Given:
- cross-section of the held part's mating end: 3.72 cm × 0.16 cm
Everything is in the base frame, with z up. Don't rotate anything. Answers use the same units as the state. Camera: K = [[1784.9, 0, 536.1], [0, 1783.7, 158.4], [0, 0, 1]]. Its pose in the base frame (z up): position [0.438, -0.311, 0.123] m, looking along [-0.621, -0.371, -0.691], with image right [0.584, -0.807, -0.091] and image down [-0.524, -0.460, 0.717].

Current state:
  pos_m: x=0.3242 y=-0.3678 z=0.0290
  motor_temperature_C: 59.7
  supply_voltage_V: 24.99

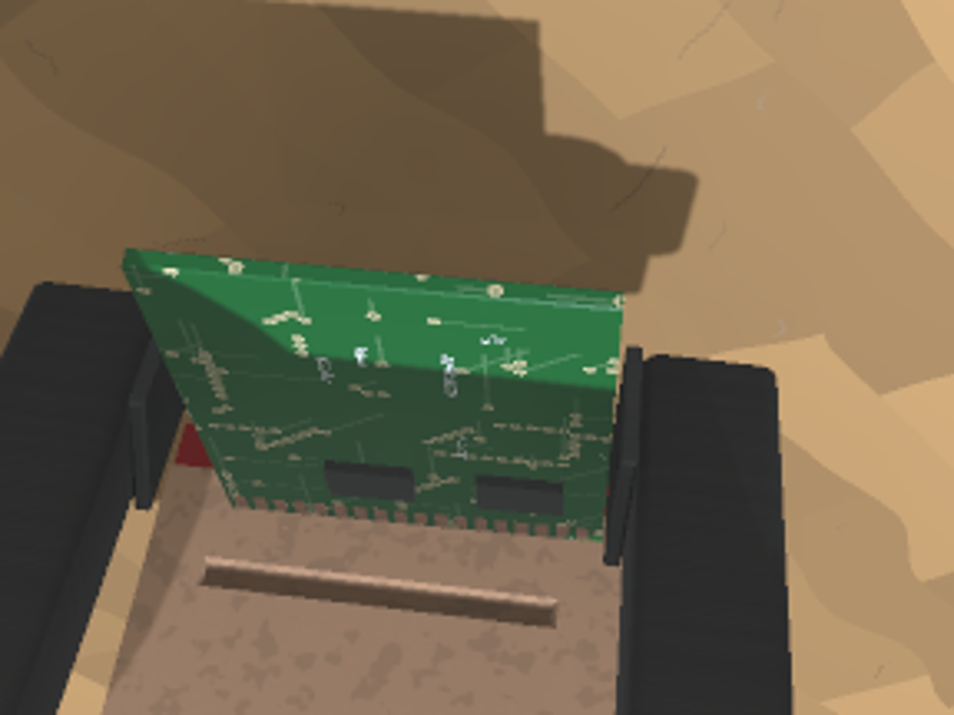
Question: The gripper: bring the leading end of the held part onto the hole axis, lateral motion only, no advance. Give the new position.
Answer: x=0.3221 y=-0.3644 z=0.0267
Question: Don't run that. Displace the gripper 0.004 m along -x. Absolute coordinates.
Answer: x=0.3202 y=-0.3678 z=0.0290
